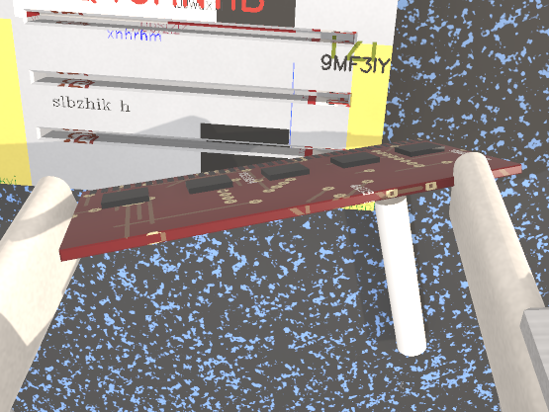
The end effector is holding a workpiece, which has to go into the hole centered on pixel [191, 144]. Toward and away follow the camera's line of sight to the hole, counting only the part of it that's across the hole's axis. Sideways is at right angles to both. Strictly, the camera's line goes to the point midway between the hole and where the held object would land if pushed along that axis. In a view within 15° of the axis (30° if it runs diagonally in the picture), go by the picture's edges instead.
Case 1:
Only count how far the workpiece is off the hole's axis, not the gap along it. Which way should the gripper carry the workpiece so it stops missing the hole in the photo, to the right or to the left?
It should carry it to the left.
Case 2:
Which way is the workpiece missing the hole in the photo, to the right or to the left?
It's missing it to the right.
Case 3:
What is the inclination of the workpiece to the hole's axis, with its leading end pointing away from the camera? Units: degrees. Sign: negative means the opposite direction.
19
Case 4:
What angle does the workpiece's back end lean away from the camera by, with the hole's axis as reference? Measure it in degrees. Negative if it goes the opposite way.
-19
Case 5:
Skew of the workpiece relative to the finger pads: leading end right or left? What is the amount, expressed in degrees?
21° left
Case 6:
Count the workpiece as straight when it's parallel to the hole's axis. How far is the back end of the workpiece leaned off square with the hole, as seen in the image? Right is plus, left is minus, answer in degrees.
12°
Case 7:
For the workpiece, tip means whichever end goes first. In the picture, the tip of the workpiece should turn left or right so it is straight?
right
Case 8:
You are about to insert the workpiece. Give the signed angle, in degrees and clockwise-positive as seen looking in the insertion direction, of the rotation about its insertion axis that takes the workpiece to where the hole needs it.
+8°
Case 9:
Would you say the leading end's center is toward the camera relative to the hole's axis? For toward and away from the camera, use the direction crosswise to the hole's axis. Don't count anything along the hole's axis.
Yes
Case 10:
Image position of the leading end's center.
[266, 166]
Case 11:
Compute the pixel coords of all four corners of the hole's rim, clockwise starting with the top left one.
[42, 129], [340, 150], [339, 159], [43, 138]
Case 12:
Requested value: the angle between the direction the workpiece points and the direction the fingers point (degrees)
34
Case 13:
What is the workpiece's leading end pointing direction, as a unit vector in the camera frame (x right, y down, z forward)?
[-0.32, -0.15, 0.94]
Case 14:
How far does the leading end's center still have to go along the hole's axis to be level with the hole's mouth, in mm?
13.9 mm
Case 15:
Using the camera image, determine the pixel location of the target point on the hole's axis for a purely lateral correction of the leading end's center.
[174, 165]
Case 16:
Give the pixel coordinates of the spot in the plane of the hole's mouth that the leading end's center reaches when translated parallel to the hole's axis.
[273, 144]
